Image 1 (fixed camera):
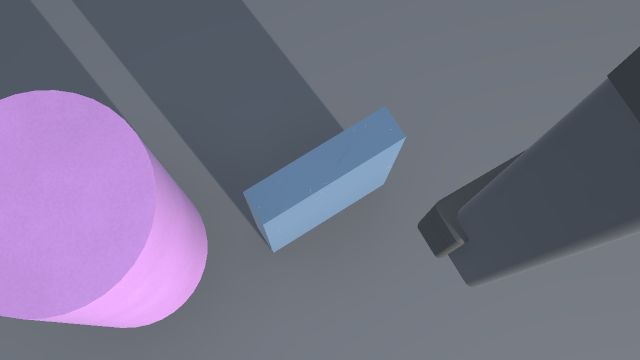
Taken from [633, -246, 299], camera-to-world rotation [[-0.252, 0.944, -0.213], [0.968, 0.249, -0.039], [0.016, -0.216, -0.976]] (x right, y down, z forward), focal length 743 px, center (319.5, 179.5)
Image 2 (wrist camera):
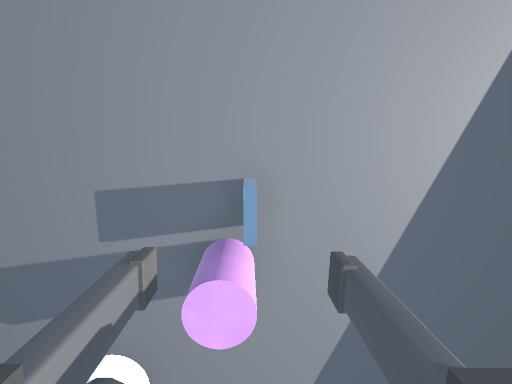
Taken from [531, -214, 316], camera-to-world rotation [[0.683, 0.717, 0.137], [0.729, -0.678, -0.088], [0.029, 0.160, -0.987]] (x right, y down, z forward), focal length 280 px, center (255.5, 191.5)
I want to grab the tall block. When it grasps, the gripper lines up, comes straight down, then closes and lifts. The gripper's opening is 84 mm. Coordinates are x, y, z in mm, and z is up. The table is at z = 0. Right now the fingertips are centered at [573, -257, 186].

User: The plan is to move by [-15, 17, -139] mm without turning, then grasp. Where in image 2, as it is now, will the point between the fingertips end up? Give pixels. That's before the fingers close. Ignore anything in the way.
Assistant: [247, 185]

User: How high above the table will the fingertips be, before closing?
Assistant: 47 mm

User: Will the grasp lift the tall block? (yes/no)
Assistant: yes
